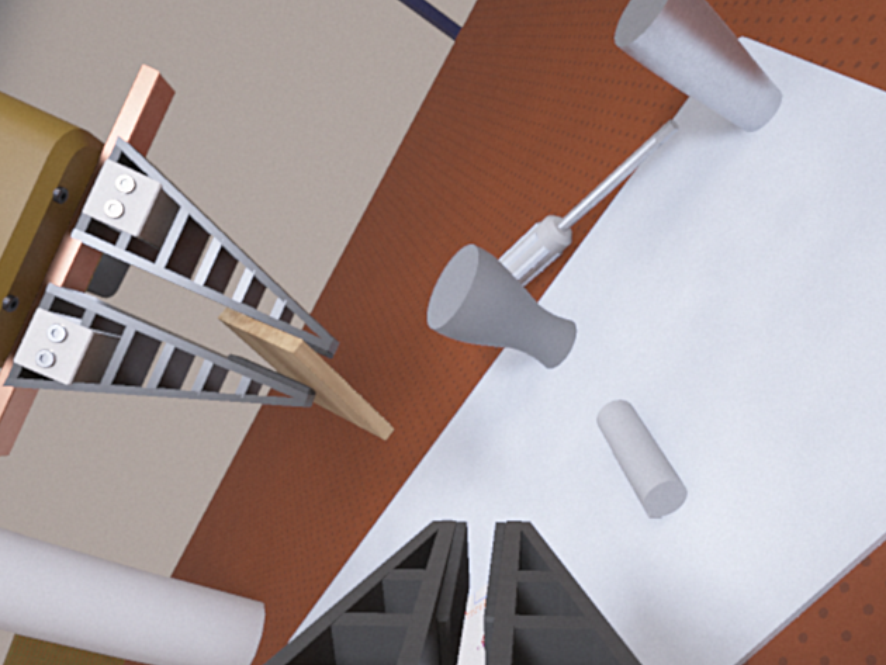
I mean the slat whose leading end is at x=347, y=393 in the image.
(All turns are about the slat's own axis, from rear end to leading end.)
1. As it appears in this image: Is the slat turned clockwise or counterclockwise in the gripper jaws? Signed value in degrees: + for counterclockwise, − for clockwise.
-18
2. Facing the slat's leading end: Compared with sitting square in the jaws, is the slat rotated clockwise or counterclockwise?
clockwise
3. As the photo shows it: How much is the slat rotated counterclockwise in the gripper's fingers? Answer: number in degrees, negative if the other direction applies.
-18
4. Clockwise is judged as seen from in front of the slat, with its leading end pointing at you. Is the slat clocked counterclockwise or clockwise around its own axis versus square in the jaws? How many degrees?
18° clockwise
